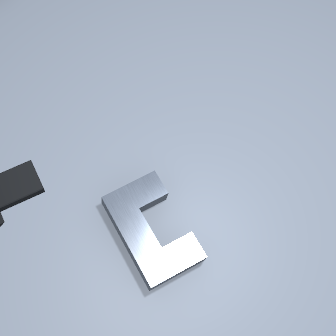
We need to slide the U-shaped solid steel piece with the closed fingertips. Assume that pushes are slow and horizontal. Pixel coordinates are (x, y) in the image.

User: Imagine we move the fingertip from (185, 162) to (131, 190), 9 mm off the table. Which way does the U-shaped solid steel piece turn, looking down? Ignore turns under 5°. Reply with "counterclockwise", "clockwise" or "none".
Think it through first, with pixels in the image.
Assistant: In the image, it goes mostly left.
The center of mass is at (148, 230).
The push's line passes above the center of mass.
Pushing left, above the center of mass, turns it counterclockwise.
Answer: counterclockwise
